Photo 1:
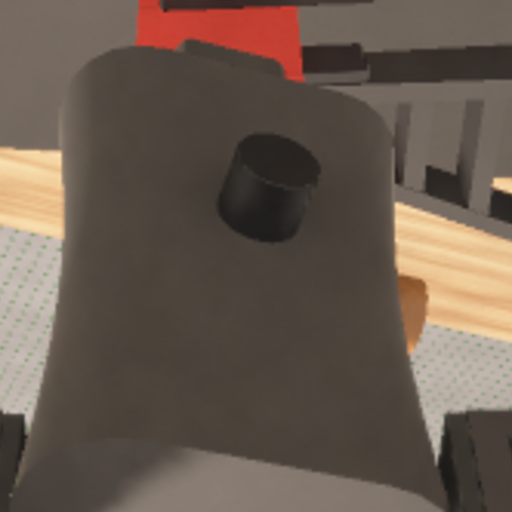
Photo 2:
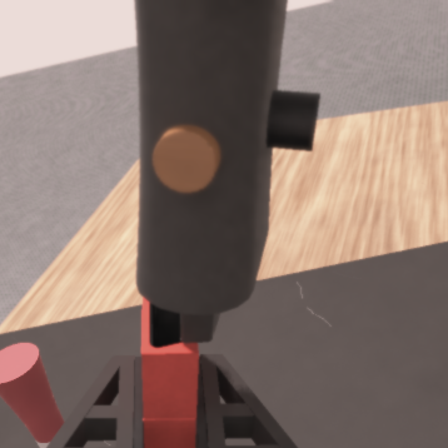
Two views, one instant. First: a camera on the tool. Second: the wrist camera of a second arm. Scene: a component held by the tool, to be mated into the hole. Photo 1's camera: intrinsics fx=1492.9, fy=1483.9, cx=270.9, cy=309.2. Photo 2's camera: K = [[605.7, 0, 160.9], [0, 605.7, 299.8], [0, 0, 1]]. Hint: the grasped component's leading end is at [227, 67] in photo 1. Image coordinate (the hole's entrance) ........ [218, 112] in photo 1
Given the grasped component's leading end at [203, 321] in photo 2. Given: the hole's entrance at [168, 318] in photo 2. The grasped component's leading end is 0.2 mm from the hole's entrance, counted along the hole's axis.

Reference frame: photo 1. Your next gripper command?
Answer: Twist the component 16 deg counterclockwise, as seen from its tail end. Move the component 1.1 mm left and 5.9 mm farther from the camera. Then slide it straight in.
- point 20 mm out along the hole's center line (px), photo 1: [219, 224]
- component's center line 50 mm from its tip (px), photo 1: [234, 394]
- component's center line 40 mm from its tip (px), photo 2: [214, 79]
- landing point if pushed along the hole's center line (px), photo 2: [203, 321]
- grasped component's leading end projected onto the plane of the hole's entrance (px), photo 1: [227, 66]
